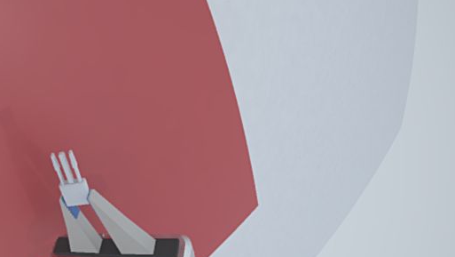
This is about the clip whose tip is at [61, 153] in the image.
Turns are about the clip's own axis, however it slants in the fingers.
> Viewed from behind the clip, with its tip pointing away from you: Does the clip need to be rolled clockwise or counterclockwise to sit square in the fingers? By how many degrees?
counterclockwise, 14°
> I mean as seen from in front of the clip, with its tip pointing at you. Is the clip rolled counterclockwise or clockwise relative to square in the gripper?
counterclockwise
